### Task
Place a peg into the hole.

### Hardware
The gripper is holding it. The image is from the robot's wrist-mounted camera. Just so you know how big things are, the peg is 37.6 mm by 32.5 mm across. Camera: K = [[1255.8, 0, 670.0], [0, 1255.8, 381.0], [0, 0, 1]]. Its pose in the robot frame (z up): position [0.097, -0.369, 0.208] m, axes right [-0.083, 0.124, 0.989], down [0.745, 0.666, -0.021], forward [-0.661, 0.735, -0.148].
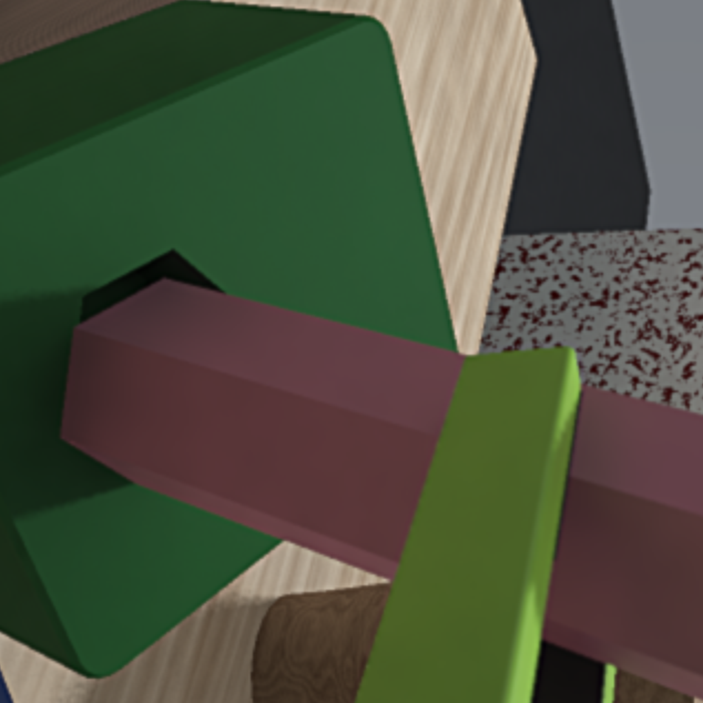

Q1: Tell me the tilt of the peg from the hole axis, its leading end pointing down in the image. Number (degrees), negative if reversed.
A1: 0
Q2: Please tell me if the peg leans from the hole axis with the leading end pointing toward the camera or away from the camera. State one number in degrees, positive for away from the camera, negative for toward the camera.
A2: 0
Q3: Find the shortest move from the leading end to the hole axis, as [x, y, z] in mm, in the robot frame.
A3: [-4.3, -2.9, 1.6]
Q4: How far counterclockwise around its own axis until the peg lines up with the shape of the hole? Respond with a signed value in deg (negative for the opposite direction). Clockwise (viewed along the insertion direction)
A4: 0
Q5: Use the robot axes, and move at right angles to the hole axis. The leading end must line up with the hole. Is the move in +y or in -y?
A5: -y
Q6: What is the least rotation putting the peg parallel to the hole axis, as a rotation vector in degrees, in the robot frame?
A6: [0, 0, 0]
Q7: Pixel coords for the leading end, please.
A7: x=150, y=382
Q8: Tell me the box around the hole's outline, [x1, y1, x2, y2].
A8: [70, 253, 238, 449]
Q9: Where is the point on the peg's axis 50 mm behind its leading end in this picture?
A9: x=352, y=446
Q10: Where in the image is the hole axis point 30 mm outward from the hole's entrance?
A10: x=274, y=388
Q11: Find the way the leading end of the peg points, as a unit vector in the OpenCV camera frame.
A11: [-0.85, -0.20, 0.49]
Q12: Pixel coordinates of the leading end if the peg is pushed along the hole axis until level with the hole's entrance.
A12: x=149, y=381
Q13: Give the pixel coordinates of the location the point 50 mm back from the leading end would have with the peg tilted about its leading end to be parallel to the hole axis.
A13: x=351, y=448
